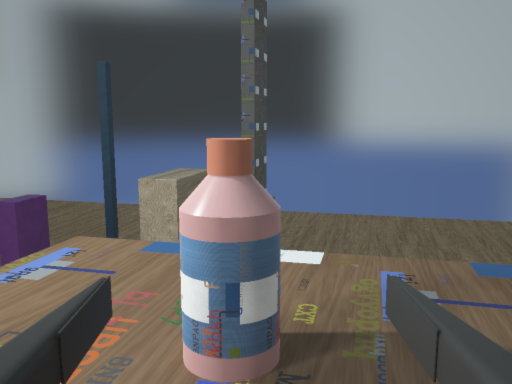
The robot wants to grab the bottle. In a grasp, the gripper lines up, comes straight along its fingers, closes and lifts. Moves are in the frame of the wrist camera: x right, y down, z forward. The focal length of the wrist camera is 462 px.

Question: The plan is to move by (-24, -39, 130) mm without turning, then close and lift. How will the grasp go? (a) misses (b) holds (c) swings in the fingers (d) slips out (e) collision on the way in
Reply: d

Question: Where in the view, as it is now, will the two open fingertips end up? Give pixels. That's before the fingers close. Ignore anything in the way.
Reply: (139, 183) and (287, 183)

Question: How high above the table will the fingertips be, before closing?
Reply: 116 mm

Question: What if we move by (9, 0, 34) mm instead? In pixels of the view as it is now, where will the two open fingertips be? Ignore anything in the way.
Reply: (159, 276) and (383, 275)

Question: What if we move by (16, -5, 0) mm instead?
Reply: (161, 281) and (435, 279)
